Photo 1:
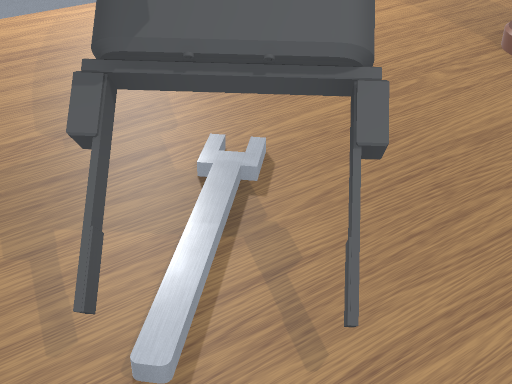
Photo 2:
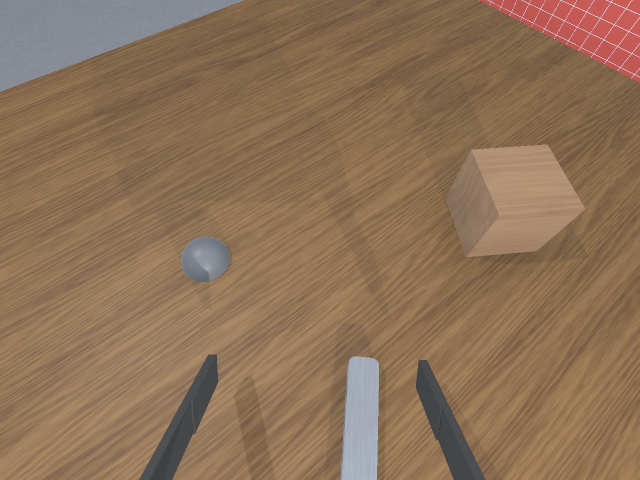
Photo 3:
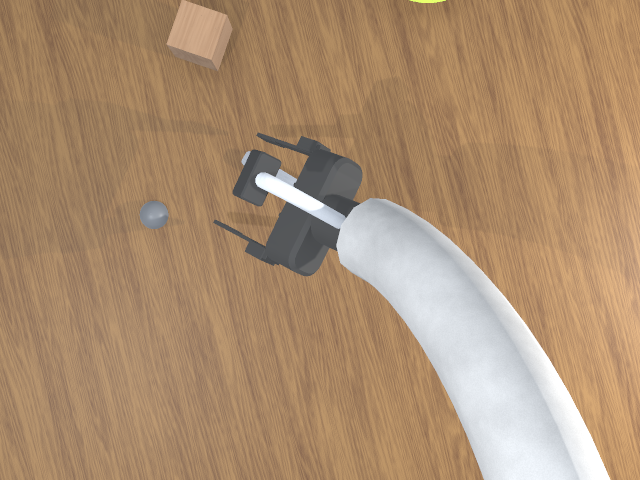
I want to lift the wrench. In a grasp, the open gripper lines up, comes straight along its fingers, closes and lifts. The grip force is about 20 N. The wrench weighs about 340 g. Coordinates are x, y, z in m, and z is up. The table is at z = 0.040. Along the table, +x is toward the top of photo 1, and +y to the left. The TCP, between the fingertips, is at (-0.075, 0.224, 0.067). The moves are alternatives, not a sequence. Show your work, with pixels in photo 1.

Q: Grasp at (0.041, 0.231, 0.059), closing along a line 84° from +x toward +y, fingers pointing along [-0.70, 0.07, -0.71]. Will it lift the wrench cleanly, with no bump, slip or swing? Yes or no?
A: Open fingertips: (123, 181) and (307, 191)
Their height above the table: 0.019 m
Way in: clear.
Between the pads: nothing. They close 0.004 m short of it.
Answer: No

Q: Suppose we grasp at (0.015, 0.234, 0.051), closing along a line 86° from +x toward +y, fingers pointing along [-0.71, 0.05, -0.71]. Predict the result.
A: Open fingertips: (109, 220) and (303, 228)
Their height above the table: 0.011 m
Way in: clear.
The fingers overlap it by 0.007 m from their tips.
Width at the pads: 0.017 m
Once gripped, the pads press on it about 5° from head-on.
Weight: about 340 g
Center of mass: (208, 219)
The pads can hold that.
Answer: It's held firmly, and lifts cleanly.

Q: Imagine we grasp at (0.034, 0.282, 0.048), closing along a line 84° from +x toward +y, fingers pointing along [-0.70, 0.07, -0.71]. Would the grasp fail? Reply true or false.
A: Open fingertips: (33, 204) and (215, 215)
Their height above the table: 0.008 m
Way in: a finger hits the wrench at (219, 200).
Answer: true

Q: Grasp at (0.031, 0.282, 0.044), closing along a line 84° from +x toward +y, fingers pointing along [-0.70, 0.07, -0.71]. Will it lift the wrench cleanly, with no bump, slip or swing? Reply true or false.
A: Open fingertips: (32, 213) and (215, 224)
Their height above the table: 0.004 m
Way in: a finger hits the wrench at (220, 198).
Answer: false

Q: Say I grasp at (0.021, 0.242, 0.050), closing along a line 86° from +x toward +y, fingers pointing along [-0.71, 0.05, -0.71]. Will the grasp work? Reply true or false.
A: Open fingertips: (97, 216) and (288, 224)
Their height above the table: 0.010 m
Way in: clear.
The fingers overlap it by 0.009 m from their tips.
Width at the pads: 0.017 m
Once gripped, the pads press on it about 5° from head-on.
Weight: about 340 g
Center of mass: (208, 219)
The pads can hold that.
Answer: true

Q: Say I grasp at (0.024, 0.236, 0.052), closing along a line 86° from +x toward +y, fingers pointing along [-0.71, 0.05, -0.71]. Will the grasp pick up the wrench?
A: Open fingertips: (110, 210) and (300, 218)
Their height above the table: 0.012 m
Way in: clear.
The fingers overlap it by 0.006 m from their tips.
Width at the pads: 0.017 m
Once gripped, the pads press on it about 5° from head-on.
Weight: about 340 g
Center of mass: (208, 219)
The pads can hold that.
Answer: Yes.
